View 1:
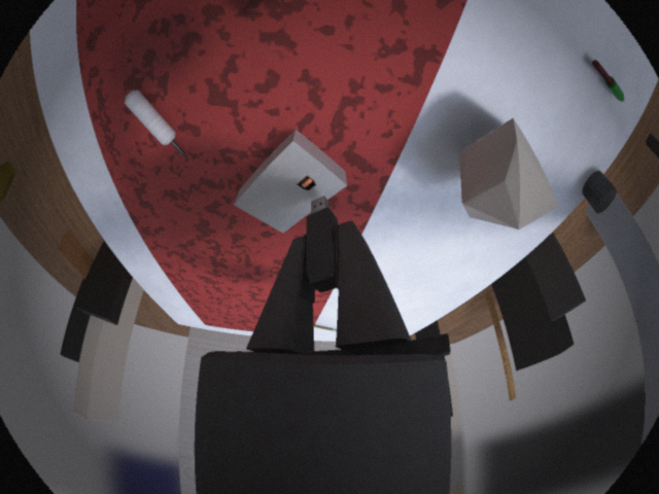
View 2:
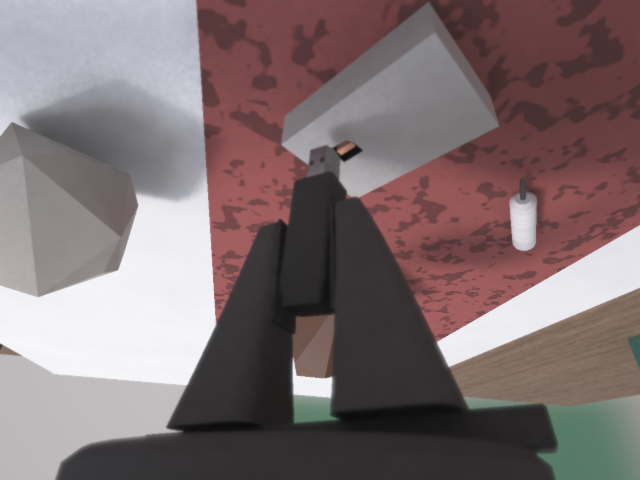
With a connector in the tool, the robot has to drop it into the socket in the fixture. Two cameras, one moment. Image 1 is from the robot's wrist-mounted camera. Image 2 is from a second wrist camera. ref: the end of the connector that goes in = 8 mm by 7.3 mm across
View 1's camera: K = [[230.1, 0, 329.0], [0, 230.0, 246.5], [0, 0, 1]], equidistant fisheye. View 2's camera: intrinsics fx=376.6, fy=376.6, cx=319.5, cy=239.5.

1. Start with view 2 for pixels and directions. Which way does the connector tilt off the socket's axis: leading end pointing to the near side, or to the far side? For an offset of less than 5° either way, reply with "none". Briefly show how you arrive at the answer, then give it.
Leading end at [323, 154]
30 mm back along its center line: [315, 239]
If it were straight, that would be at [319, 237]
The difference has a component of 2.8 px to the far side
At about 1.96 px/mm, that's 2.8 / 1.96 = 1.4 mm
Its back end leans asin(1.4 / 30) = 3° that way, so its leading end points to the near side
So: none
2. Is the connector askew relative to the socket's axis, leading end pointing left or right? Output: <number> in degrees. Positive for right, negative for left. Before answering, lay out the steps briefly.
Leading end at [323, 154]
30 mm back along its center line: [315, 239]
If it were straight, that would be at [319, 237]
The difference has a component of 4.4 px left
At about 3.73 px/mm, that's 4.4 / 3.73 = 1.2 mm
Its back end leans asin(1.2 / 30) = 2° that way, so its leading end points right
So: 2
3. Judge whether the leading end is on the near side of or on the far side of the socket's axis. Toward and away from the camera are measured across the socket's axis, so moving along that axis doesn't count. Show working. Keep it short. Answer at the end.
View 2: leading end at [323, 154], socket at [346, 150]
View 1: leading end at [320, 202], socket at [307, 184]
Let g be the gap along the axis, d the offset away from view 2's camera, and s the offset to the right in view 2
s ≈ -7.1 mm
In view 2 it looks 1.2 mm out along the axis: 0.71 g + 0.7 d + 0.03 s = 1.2
In view 1 it looks 9.5 mm out along the axis: 0.61 g - 0.79 d + 0.1 s = 9.5
Solving: g = 8.4 mm, d = -6.5 mm
So: Near side
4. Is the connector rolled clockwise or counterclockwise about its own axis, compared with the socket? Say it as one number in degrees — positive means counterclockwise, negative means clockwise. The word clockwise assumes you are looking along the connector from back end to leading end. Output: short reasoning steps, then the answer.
Across its leading end, its midline runs from [312, 157] to [335, 150]
Matched to the socket, that would run from [314, 159] to [333, 148]
So it's rolled about 16° clockwise
So: -16
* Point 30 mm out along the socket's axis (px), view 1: [304, 225]
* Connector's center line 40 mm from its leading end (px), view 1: [325, 264]
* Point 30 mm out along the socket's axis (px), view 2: [345, 225]
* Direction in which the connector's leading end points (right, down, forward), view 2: [0.08, -0.88, 0.48]
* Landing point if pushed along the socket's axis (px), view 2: [324, 135]
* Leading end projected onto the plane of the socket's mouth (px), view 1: [320, 192]
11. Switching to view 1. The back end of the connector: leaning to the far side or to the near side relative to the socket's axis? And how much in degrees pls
Near side, 3°
